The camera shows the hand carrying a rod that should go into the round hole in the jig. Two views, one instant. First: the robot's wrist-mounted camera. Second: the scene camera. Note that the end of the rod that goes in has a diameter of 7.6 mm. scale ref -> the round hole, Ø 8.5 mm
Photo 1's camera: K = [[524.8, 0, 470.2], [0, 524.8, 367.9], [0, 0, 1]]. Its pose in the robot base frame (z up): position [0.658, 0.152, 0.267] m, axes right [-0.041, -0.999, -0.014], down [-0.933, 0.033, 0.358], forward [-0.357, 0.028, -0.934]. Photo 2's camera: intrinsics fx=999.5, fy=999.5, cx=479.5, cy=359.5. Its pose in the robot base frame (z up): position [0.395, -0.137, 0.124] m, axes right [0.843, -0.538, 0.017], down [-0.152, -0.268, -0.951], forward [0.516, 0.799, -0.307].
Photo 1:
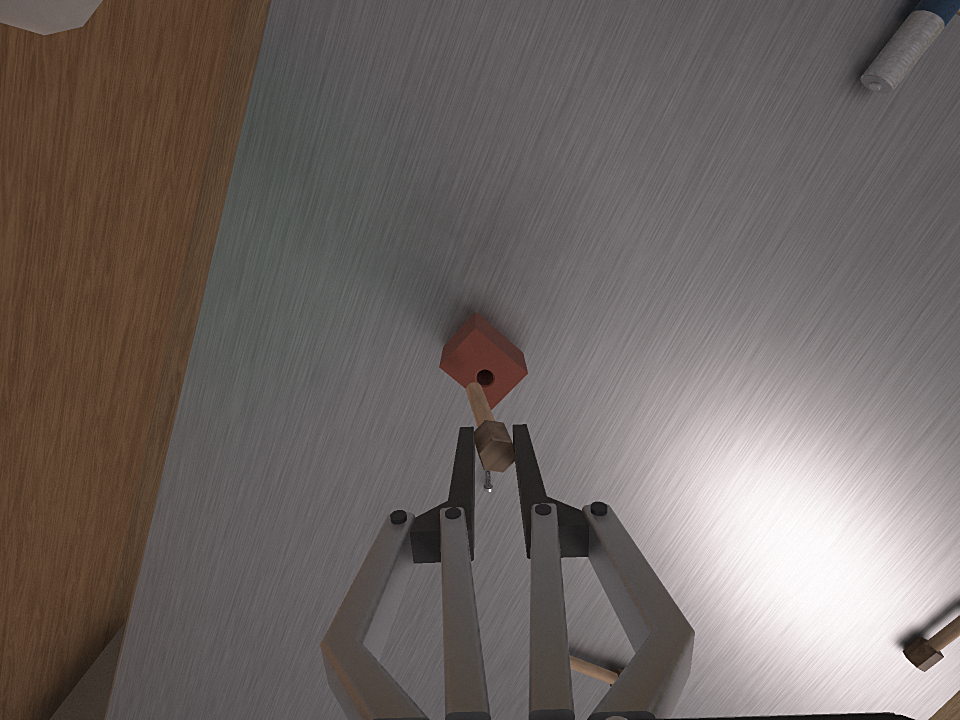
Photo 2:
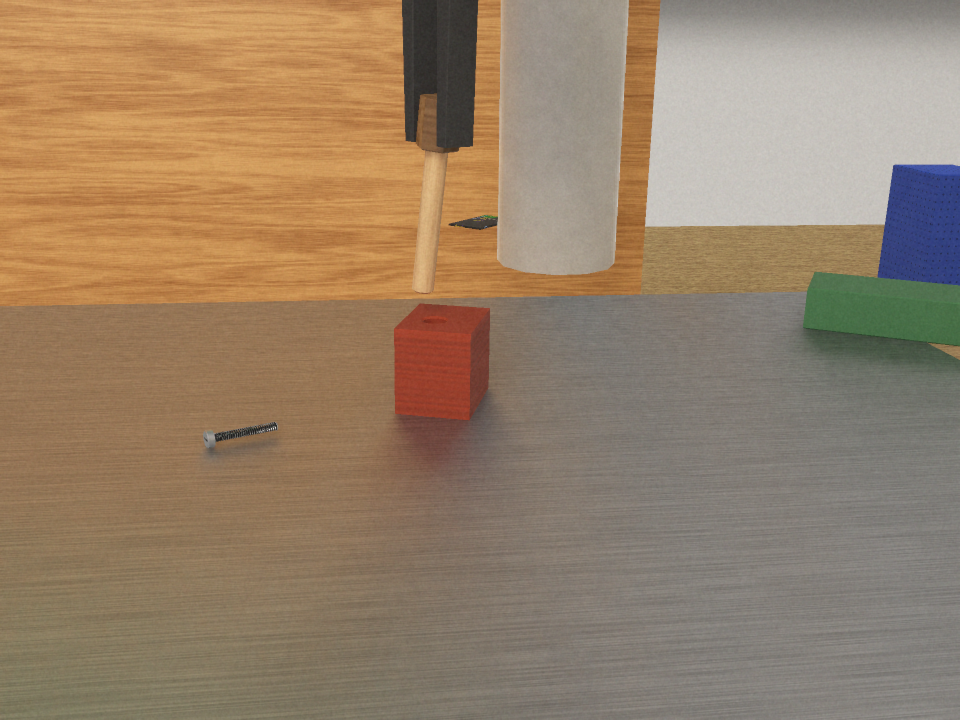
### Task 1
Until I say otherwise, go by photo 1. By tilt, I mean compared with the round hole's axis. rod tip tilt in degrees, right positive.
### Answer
-8
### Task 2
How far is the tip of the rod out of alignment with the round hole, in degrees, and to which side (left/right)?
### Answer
8 degrees, left
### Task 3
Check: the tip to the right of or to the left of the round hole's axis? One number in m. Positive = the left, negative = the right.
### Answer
0.005
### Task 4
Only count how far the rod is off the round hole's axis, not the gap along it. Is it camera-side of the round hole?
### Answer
No.
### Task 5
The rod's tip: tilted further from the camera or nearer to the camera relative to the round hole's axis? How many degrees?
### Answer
2° further
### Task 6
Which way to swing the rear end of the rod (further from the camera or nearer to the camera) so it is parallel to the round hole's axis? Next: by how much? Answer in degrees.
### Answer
2° further
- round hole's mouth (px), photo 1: (485,378)
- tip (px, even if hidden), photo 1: (473,389)
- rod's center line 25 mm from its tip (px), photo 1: (481,410)
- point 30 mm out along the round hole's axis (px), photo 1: (485,404)
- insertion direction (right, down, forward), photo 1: [0.01, -0.36, 0.93]
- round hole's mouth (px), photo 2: (434,319)
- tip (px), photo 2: (422,290)
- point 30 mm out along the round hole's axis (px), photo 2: (434,234)
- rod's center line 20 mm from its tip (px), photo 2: (428,235)
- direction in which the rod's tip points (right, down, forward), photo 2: [-0.12, 0.91, 0.40]
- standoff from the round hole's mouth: 0.009 m
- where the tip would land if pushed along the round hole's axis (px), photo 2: (422,316)
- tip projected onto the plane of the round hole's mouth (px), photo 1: (473,381)
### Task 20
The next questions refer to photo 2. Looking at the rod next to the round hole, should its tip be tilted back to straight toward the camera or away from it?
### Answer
Its tip should be tilted back toward the camera.
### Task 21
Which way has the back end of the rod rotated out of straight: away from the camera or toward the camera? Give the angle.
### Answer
Toward the camera, 6°
